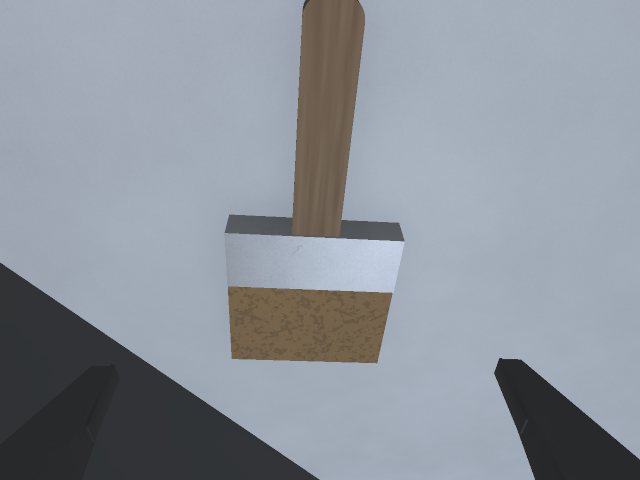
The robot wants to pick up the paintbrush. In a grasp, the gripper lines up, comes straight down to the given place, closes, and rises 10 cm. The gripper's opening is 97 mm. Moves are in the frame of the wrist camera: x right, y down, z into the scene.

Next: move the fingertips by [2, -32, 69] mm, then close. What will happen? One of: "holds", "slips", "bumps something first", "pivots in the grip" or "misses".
holds

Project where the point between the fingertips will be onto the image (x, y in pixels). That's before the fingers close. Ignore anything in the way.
[317, 241]

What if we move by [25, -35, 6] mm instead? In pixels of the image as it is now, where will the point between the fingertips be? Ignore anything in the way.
[403, 233]

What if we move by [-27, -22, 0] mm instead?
[202, 283]

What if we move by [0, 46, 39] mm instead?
[311, 471]

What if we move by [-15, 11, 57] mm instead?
[272, 354]

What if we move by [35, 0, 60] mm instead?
[403, 325]

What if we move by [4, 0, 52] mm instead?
[323, 329]

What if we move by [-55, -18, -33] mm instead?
[6, 319]

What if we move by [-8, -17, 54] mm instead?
[290, 283]
